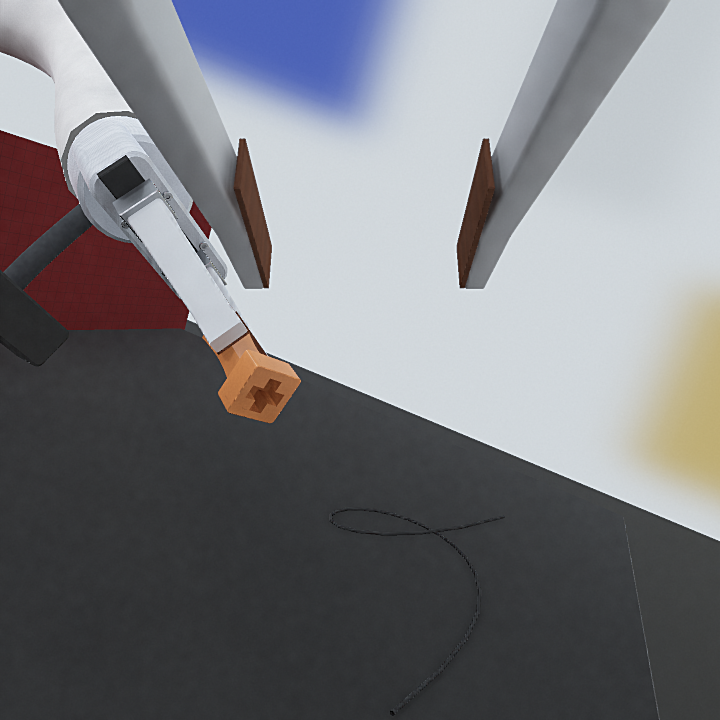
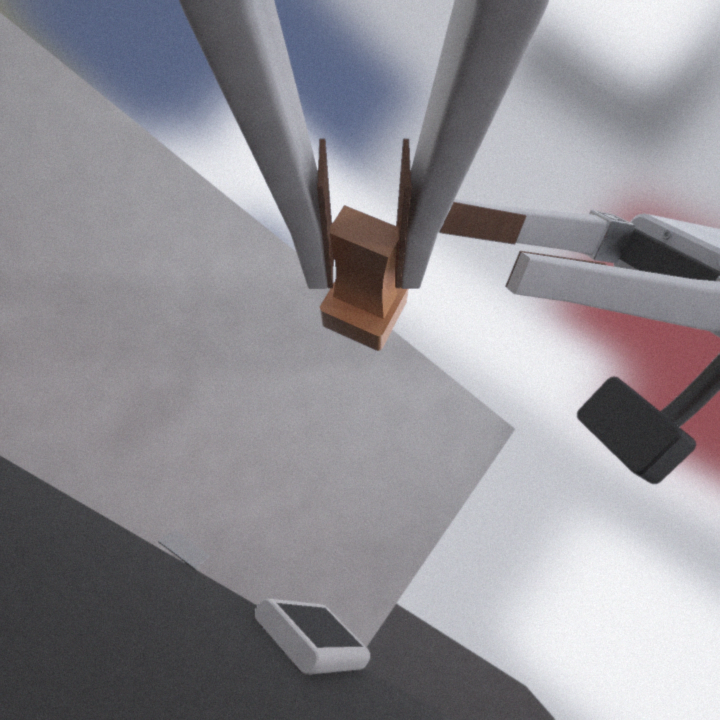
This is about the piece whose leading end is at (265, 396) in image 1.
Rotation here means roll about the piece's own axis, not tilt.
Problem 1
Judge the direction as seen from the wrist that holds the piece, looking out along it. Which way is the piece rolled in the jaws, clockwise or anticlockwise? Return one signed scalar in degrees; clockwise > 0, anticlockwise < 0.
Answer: 26
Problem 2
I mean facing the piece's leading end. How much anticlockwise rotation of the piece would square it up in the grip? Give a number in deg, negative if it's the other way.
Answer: -26
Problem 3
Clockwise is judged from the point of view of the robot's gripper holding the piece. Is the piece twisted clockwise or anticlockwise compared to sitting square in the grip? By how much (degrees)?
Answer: clockwise, 26 degrees
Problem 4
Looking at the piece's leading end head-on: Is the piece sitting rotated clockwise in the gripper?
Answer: no
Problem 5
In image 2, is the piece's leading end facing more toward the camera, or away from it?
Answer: away
